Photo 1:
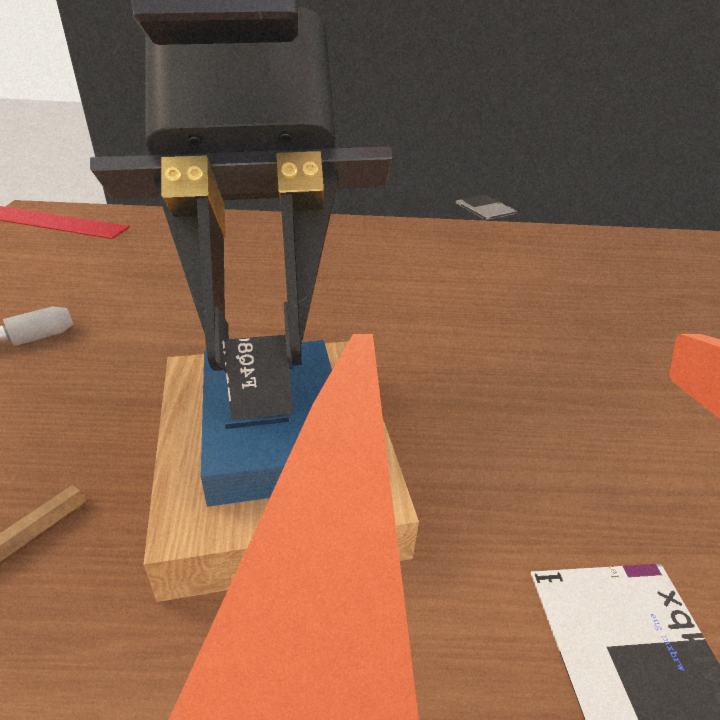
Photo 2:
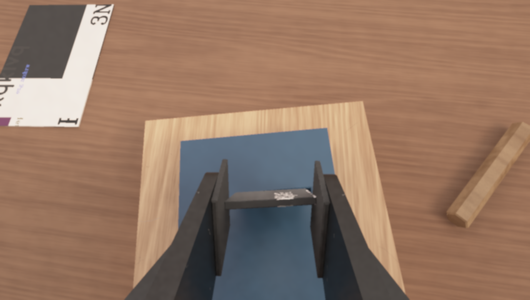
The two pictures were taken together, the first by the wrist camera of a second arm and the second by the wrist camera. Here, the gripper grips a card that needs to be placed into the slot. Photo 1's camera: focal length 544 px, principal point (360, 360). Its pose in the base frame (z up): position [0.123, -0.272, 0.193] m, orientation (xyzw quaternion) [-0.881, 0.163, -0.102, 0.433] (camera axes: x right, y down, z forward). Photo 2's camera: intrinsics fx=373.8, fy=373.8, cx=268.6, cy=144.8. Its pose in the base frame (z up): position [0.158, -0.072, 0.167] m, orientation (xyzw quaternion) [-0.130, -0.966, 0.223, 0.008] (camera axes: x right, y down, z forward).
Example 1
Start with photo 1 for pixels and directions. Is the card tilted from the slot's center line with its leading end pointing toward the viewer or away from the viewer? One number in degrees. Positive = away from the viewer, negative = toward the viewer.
-23
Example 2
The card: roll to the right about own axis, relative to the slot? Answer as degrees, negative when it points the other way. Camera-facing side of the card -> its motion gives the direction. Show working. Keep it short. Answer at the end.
Across its leading end, its midline runs from (231, 419) to (292, 413)
Matched to the slot, that would run from (231, 419) to (292, 412)
So it's rolled about 2° to the left
Final answer: -2
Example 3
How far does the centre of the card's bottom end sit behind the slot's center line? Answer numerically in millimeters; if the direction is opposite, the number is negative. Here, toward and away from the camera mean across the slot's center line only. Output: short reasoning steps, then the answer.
Photo 1: leading end at (262, 416), slot at (257, 422)
Photo 2: leading end at (270, 193), slot at (276, 194)
Let g be the gap along the axis, d the offset away from photo 1's camera, and s the offset to the right in photo 1
s ≈ 2.1 mm
In photo 1 it looks 2.1 mm out along the axis: 0.73 g + 0.69 d = 2.1
In photo 2 it looks 0.4 mm out along the axis: 0.31 g - 0.95 d - 0.02 s = 0.4
Solving: g = 2.5 mm, d = 0.4 mm
Final answer: 0.4
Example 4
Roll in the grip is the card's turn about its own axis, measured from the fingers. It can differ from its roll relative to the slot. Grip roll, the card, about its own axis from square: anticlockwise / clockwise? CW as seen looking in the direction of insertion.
anticlockwise
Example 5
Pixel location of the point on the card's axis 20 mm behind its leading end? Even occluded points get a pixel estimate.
(257, 367)
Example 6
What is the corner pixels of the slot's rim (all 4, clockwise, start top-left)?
(226, 423), (288, 416), (289, 421), (226, 428)
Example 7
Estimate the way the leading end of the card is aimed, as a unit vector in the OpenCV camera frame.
[0.05, 0.97, 0.26]
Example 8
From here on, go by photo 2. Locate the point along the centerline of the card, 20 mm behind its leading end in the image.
(270, 198)
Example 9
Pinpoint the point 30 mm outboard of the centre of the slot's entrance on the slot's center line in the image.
(274, 160)
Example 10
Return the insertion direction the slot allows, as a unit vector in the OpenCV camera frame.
[0.04, 0.43, 0.90]
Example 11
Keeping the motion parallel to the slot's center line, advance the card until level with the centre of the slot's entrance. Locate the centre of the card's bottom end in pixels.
(270, 195)
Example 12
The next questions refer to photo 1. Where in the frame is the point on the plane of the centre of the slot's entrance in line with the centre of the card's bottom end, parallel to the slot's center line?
(262, 421)
